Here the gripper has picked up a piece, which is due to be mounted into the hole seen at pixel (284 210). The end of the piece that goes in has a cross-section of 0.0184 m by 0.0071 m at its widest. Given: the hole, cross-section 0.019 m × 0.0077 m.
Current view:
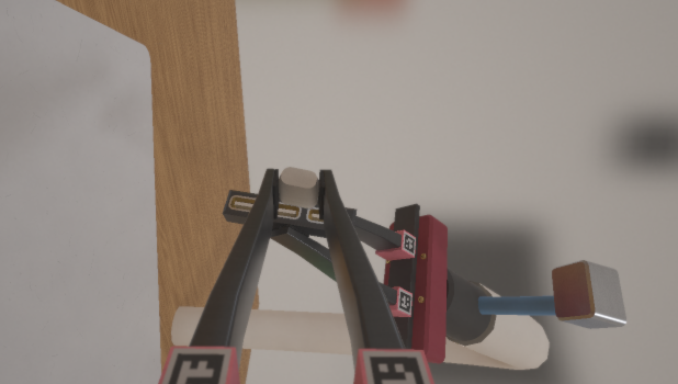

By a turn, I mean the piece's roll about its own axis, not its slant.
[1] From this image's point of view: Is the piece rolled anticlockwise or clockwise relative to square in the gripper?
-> Clockwise
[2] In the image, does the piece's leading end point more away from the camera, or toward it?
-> Away
